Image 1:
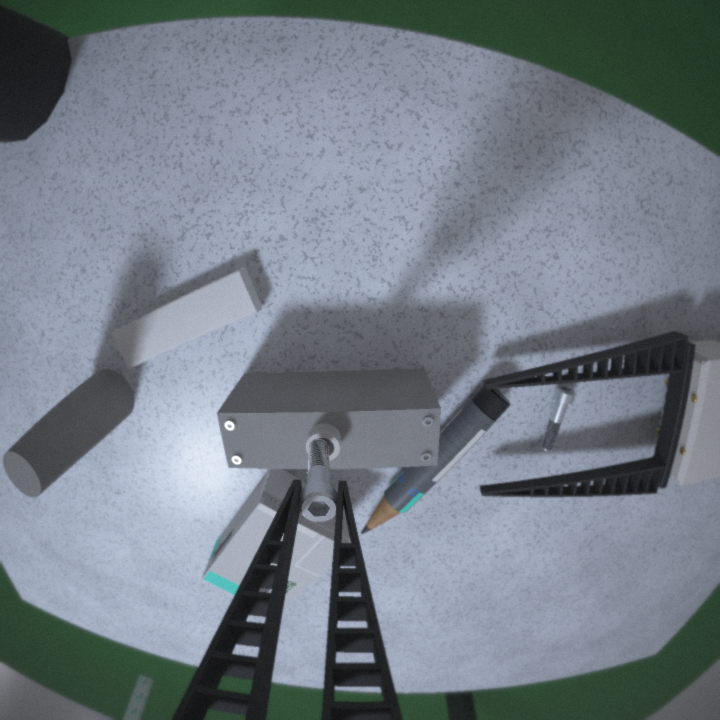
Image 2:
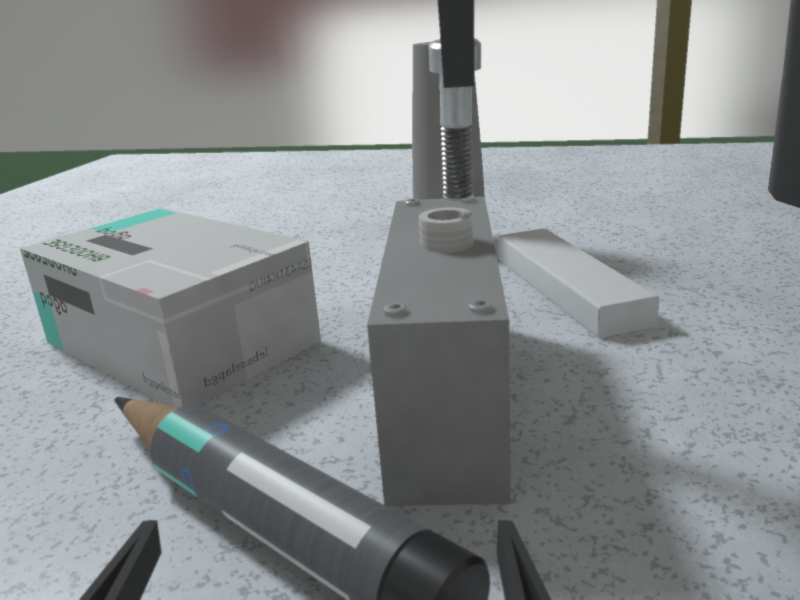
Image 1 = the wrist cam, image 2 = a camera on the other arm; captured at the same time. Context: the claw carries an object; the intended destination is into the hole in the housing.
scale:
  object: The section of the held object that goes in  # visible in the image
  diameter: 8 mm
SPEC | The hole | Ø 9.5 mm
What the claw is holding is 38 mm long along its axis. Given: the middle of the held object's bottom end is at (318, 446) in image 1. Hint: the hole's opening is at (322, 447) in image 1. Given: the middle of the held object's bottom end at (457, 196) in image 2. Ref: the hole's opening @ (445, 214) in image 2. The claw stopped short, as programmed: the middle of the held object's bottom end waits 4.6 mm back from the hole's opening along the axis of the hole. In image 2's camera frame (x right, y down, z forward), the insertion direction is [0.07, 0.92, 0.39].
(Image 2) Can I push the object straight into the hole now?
Not yet. Tilt the object's rear end 5 degrees away from the viewer, pivoting on its tip. Shift the object 3.4 mm to the left and 0.9 mm toward the viewer. Then push it straight in.

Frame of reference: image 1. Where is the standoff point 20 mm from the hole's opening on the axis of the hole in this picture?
(318, 476)

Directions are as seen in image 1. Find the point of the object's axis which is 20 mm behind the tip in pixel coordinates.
(318, 475)

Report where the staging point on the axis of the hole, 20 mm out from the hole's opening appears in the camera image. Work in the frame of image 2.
(442, 137)

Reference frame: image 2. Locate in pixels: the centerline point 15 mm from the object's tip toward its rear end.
(456, 139)

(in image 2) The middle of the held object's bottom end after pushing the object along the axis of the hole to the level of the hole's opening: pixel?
(458, 213)

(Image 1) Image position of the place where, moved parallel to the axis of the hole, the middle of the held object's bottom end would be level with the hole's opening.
(319, 440)
